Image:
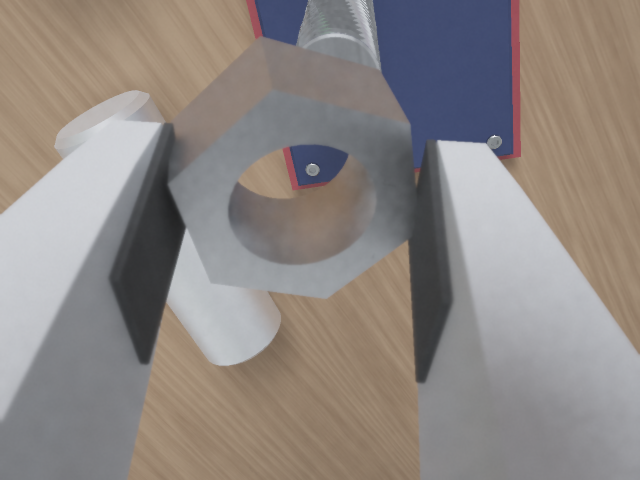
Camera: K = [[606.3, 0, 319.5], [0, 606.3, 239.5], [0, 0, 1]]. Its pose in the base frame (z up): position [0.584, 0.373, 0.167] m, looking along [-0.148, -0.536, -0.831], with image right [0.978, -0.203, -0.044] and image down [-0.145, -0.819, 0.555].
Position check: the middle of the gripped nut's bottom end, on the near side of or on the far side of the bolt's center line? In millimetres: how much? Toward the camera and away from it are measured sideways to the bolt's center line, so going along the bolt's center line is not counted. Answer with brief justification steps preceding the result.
Leading end at (288, 145), bolt at (335, 80)
Gap along the axis ≈ 29.3 mm
Pushed straight on, it lands at (303, 71)
Its miss has a component of 4.3 px to the near side
Scale that way ≈ 5.82 px/mm
Offset = 4.3 / 5.82 = 0.7 mm
Answer: 0.7 mm to the near side
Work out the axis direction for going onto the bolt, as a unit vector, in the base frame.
[0.00, 0.00, -1.00]
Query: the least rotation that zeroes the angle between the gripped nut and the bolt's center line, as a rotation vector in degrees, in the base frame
[-9, -10, 0]
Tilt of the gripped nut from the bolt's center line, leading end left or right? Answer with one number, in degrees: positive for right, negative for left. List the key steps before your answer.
Leading end at (288, 145)
10 mm back along its center line: (298, 190)
If it were straight, that would be at (280, 183)
The difference has a component of 19.2 px right
At about 8.74 px/mm, that's 19.2 / 8.74 = 2.2 mm
Its rear end leans asin(2.2 / 10) = 13° that way, so its leading end points left
Answer: -13
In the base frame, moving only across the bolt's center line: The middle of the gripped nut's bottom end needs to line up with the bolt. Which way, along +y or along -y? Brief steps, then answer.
Move right ≈ 5.5 mm, along [0.94, -0.33, 0.00]
Move to the far side ≈ 0.7 mm, along [-0.33, -0.94, 0.00]
y: 5.5 × -0.33 + 0.7 × -0.94 = -2.5 mm
Answer: -y
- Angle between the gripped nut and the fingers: 15°
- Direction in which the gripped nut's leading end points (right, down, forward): [-0.16, -0.63, 0.76]
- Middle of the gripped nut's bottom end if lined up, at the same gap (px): (329, 156)
